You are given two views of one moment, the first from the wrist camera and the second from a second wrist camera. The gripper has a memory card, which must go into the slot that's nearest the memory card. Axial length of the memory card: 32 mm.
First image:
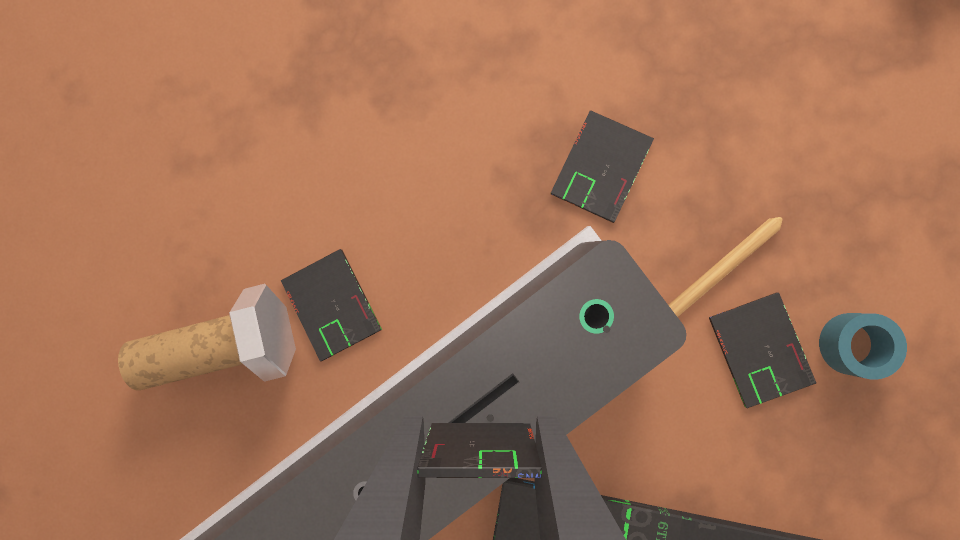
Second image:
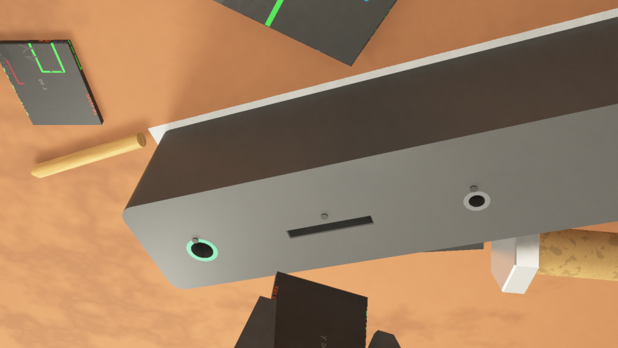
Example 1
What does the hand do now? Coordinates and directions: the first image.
Roll the memory card 37.6 degrees counterclockwise, as seen from its rear end. Then push it straight in.
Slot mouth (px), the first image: (480, 405)
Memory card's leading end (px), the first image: (480, 427)
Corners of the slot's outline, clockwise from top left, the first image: (442, 428), (512, 374), (518, 382), (448, 435)
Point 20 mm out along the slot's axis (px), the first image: (480, 425)
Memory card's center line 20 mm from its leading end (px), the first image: (480, 453)
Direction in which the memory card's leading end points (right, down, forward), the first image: [0.01, -0.02, 1.00]
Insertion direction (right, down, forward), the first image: [0.00, -0.03, 1.00]
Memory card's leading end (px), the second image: (321, 286)
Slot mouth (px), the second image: (329, 227)
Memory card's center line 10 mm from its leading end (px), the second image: (317, 319)
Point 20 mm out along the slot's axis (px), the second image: (322, 282)
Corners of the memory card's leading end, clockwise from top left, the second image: (277, 270), (367, 296), (364, 301), (275, 275)
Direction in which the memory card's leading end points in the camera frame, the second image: [0.10, -0.64, 0.76]
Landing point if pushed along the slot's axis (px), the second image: (329, 227)
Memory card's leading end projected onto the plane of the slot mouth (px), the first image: (480, 405)
